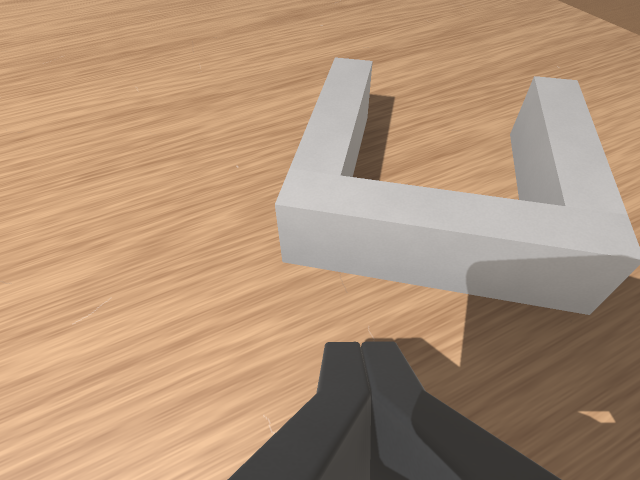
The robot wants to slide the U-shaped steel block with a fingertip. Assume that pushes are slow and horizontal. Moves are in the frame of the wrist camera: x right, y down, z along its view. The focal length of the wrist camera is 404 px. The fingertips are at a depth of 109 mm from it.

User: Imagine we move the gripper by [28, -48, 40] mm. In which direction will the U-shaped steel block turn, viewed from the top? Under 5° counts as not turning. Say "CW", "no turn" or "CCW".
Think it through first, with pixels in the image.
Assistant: The push goes from [360, 382] to [424, 213].
In the image, it goes mostly up.
The center of mass is at [440, 182].
The push's line passes through the center of mass.
Pushing up, through the center of mass, slides it with almost no turn.
Answer: no turn

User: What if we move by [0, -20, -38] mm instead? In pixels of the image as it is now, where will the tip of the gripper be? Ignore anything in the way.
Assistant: [381, 345]

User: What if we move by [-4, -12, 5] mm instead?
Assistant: [343, 333]
